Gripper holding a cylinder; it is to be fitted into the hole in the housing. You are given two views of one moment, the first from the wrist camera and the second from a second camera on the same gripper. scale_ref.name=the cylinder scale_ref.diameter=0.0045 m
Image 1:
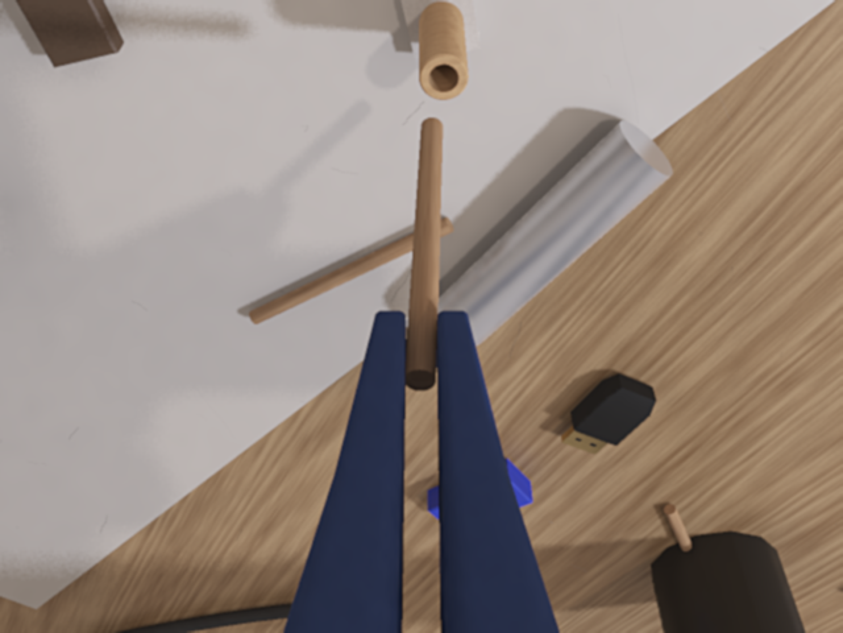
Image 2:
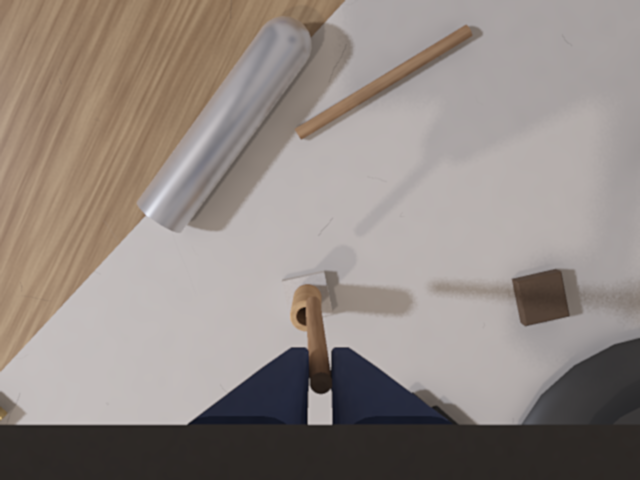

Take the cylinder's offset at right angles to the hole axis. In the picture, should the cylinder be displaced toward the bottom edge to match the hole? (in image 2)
Yes
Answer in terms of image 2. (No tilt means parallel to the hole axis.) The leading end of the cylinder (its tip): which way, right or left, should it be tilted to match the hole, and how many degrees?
Right, 2°
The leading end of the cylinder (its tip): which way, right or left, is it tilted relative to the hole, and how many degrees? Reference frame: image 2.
Left, 2°
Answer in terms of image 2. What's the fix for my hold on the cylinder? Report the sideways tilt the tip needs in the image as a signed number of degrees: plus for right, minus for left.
2°
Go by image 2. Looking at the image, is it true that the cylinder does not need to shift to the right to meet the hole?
Yes
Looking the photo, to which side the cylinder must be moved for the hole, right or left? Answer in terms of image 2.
Left
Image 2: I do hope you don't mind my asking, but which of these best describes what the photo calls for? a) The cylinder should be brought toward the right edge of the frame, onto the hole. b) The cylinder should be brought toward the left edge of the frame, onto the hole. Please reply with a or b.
b
